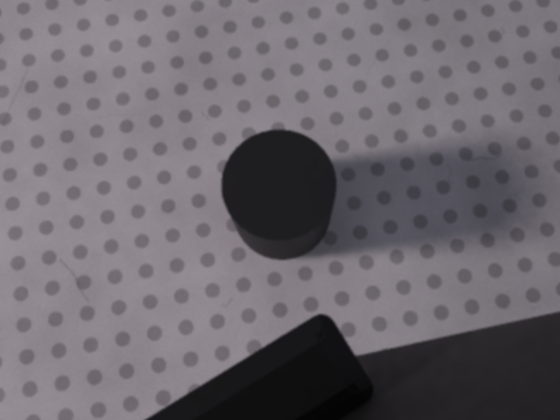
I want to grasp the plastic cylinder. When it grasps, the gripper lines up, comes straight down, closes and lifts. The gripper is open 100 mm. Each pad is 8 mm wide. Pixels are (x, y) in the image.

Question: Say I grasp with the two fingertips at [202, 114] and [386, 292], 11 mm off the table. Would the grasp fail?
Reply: No
